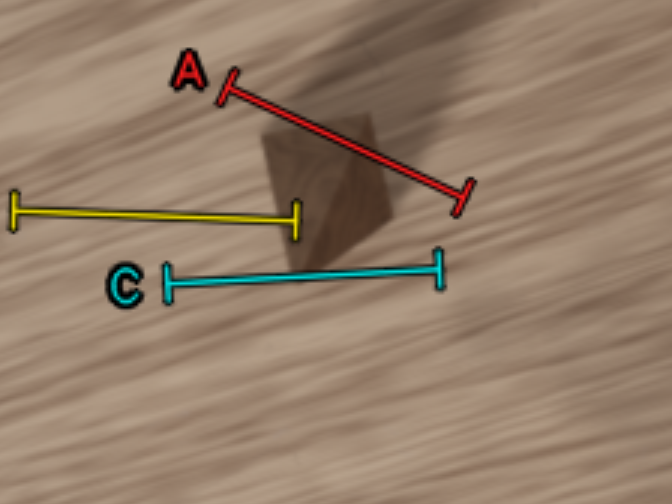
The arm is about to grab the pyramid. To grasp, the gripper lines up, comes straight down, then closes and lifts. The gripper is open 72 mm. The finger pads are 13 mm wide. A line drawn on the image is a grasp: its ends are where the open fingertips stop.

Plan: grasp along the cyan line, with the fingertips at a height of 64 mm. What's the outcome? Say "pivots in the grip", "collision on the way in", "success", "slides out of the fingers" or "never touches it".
success
